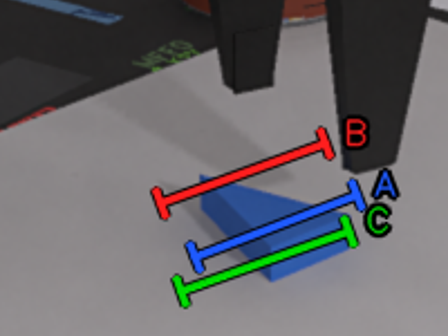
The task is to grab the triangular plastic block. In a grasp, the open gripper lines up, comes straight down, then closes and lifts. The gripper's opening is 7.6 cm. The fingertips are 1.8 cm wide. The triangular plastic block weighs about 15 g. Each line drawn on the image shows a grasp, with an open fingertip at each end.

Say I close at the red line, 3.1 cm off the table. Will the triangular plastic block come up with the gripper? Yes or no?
No
